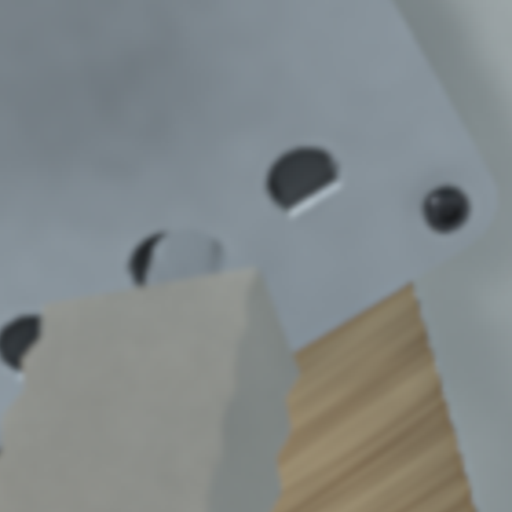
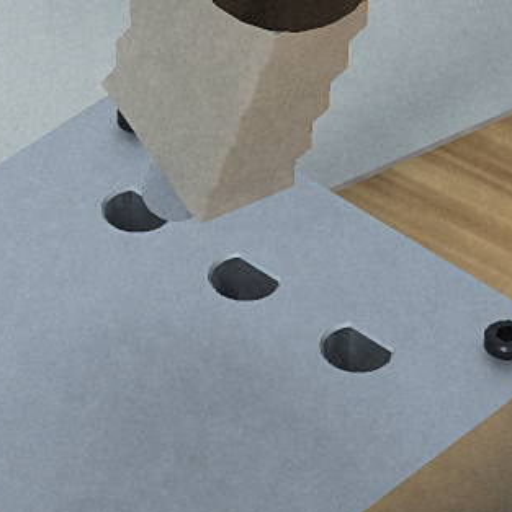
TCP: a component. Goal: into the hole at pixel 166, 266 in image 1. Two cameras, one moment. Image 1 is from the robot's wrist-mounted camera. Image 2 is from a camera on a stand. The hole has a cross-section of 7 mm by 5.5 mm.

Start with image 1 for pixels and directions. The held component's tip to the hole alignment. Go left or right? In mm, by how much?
Left, 2.4 mm
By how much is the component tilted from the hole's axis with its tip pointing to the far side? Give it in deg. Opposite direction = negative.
-5
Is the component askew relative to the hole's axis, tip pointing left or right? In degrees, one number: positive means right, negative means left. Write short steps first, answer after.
Tip at (191,258)
20 mm back along its center line: (150,422)
If it were straight, that would be at (231,392)
The difference has a component of 86.8 px left
At about 13.55 px/mm, that's 86.8 / 13.55 = 6.4 mm
Its rear end leans asin(6.4 / 20) = 19° that way, so its tip points right
=> 19
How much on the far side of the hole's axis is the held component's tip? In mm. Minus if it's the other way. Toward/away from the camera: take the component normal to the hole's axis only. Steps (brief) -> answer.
Image 1: tip at (191,258), hole at (166,266)
Image 2: tip at (172,196), hole at (244,276)
Let g be the gap along the axis, d the offset away from image 1's camera, and s the offset to the right in image 1
s ≈ 2.4 mm
In image 1 it looks -0.2 mm out along the axis: 0.52 g + 0.86 d - 0.02 s = -0.2
In image 2 it looks 7.8 mm out along the axis: 0.75 g + 0.33 d + 0.57 s = 7.8
Solving: g = 11.8 mm, d = -7.3 mm
=> -7.3
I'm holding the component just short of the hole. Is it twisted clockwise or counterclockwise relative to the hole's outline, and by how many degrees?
Clockwise, 12 degrees.
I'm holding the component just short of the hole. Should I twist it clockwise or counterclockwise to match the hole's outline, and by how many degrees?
Counterclockwise, 12 degrees.
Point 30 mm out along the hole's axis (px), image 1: (216,459)
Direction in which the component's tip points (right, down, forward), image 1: [0.26, -0.53, 0.81]
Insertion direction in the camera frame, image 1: [-0.03, -0.40, 0.92]
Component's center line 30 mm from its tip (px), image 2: (246,11)
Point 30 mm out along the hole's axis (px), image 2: (252,42)
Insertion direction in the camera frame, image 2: [0.02, 0.69, 0.72]
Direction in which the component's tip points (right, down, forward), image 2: [-0.19, 0.47, 0.86]
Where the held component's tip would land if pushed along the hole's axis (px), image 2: (171,284)
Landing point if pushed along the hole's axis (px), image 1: (172,195)
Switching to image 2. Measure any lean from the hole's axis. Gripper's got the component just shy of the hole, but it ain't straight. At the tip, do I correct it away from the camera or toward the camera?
Toward
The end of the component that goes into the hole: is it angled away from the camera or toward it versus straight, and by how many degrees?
Away from the camera, 14°
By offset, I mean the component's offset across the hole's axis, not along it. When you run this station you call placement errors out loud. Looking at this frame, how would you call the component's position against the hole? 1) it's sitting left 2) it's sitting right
1
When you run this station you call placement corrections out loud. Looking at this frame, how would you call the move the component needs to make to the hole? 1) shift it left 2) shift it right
2
